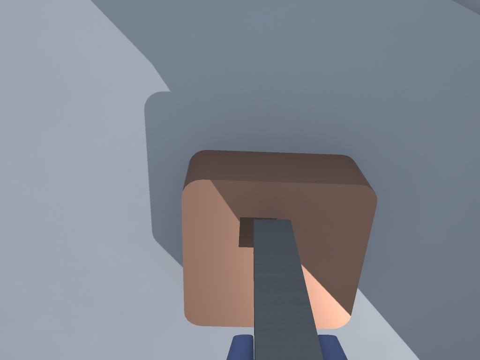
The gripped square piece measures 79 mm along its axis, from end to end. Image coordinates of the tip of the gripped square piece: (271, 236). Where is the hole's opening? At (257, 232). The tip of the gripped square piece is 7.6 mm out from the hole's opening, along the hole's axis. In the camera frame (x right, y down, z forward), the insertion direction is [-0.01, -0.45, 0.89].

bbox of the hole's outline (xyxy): [238, 217, 276, 248]
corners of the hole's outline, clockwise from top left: (240, 217), (276, 218), (273, 248), (238, 247)
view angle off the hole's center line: 35°
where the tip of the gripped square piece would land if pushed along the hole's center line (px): (270, 224)
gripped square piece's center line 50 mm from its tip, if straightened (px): (288, 351)
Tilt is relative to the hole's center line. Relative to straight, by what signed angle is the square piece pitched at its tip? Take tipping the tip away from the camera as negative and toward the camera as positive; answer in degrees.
-10°
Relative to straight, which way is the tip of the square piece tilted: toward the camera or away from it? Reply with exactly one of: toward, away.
away
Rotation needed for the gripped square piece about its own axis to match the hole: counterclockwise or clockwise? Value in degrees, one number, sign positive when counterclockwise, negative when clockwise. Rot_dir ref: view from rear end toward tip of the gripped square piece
-3
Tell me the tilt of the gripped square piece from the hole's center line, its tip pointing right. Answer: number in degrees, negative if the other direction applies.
1
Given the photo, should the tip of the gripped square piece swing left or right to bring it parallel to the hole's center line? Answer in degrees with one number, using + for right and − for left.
-1
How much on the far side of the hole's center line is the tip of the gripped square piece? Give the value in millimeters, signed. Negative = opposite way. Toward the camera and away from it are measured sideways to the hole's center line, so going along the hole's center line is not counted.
-3
